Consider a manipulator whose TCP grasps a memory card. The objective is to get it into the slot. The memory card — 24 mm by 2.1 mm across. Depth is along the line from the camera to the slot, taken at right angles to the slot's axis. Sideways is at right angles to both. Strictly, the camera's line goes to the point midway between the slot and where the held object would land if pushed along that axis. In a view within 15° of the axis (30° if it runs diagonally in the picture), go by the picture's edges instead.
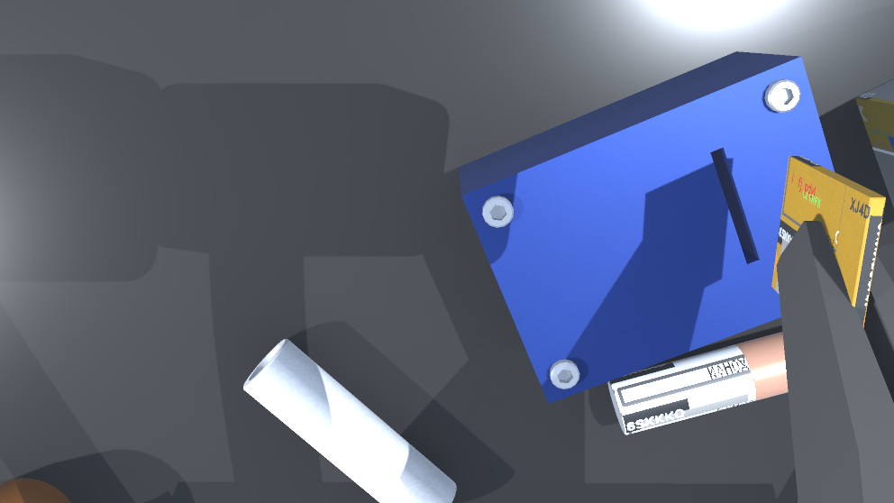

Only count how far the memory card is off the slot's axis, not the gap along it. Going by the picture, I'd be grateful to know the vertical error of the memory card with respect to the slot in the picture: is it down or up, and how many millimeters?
Up, 2 mm

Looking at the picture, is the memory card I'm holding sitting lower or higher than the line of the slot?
higher

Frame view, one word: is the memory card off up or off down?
up

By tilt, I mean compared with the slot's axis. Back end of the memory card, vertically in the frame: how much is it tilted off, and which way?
3°, down

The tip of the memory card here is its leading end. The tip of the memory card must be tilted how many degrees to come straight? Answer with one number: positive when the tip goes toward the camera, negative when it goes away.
+3°

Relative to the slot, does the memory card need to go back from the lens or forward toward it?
Forward toward the lens, 3 mm.

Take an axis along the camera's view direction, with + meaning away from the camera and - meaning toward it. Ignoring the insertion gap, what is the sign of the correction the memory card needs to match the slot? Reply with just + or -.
-

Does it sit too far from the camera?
Yes.

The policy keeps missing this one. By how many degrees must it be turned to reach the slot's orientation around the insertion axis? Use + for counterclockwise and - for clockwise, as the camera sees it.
23°

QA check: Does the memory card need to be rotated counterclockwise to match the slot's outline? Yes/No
Yes
